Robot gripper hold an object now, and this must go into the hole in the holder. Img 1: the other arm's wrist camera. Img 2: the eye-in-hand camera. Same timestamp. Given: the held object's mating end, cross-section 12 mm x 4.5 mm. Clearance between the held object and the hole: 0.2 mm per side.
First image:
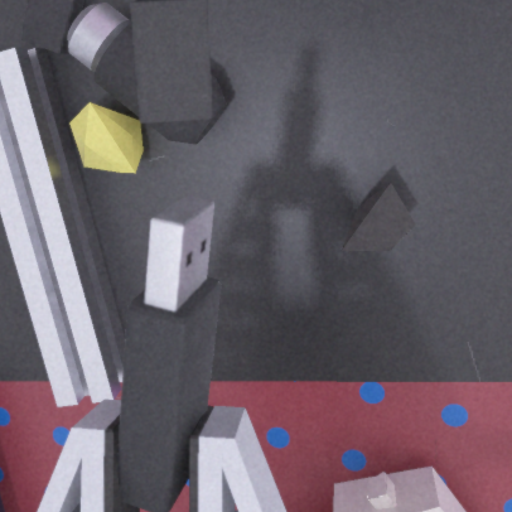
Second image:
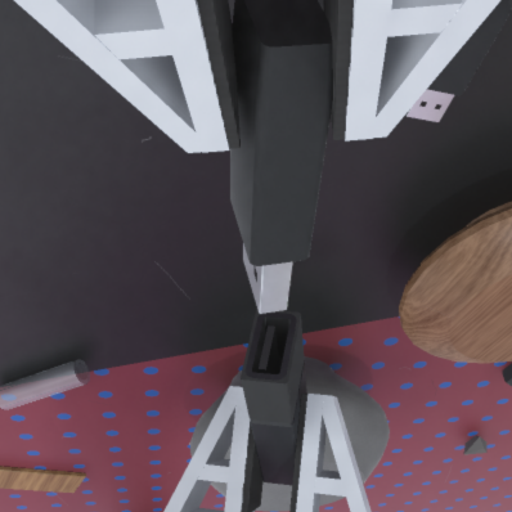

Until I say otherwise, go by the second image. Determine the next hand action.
Swing the object's back end 8° to the left and 3° further from the camera, pivoting on its tip. Turn it 24° clockwise, as seen from its back end. Shift the object 1.7 mm nearer to the camera. Then slide it straight in.
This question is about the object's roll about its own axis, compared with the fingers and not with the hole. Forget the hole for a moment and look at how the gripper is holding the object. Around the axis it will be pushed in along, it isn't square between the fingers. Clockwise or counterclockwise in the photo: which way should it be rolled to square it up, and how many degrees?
clockwise, 12 degrees
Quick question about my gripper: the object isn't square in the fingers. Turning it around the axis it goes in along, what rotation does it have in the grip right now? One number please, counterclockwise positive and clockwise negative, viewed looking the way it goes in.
12°
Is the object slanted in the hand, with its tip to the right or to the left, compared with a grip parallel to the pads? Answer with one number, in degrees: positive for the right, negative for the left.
-8
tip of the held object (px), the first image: (184, 208)
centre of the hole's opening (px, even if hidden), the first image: (175, 108)
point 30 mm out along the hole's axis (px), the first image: (190, 325)
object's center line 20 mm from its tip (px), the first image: (172, 342)
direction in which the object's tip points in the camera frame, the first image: [0.08, -0.95, -0.29]
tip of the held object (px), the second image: (264, 283)
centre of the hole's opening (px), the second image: (271, 344)
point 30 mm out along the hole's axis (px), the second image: (253, 211)
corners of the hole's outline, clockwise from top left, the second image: (264, 316), (290, 318), (279, 375), (251, 372)
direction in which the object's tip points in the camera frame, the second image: [-0.09, 0.54, 0.84]
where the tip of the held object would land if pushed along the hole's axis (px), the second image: (271, 337)
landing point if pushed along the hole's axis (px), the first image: (177, 106)
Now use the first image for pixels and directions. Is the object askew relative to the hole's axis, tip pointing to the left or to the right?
right
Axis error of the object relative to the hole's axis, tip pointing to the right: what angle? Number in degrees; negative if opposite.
8
